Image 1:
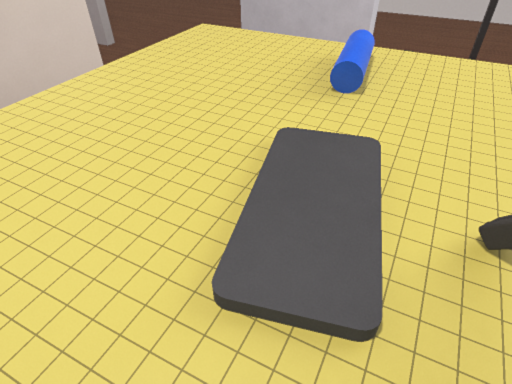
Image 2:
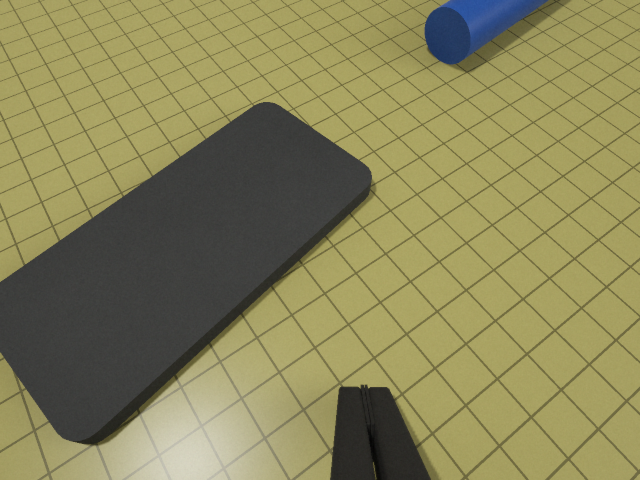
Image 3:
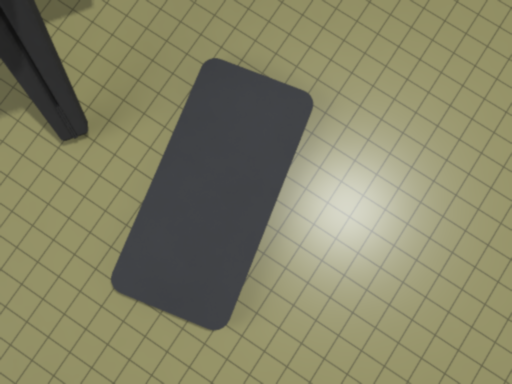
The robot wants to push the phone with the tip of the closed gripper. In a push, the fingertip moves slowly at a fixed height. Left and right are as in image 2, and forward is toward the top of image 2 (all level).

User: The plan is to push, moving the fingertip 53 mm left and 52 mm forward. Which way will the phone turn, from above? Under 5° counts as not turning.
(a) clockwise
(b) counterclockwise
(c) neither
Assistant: c

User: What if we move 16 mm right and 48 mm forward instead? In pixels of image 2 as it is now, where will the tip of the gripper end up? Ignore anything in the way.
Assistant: (400, 267)
